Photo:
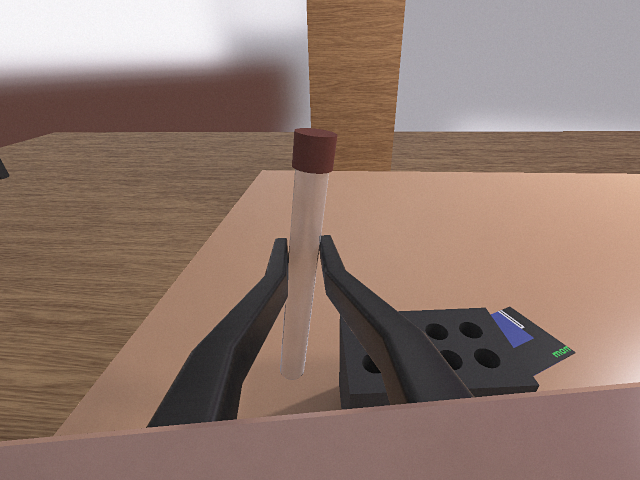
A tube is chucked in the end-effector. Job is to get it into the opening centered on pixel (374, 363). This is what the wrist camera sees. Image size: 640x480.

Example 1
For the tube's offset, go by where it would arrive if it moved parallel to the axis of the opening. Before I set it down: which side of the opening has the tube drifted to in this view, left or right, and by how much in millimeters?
Left, 38.5 millimeters
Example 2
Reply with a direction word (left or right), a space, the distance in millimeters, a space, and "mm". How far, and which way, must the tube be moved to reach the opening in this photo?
right 38.5 mm
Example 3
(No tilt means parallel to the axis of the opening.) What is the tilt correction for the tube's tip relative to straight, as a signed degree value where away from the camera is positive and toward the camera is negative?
+3°
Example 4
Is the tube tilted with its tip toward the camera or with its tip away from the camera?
It's tilted 3° with its tip toward the camera.
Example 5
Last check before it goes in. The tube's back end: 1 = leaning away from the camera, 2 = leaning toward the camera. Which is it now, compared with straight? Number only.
1
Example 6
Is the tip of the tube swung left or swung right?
It's swung left.
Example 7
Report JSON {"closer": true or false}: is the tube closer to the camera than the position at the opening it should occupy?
{"closer": true}
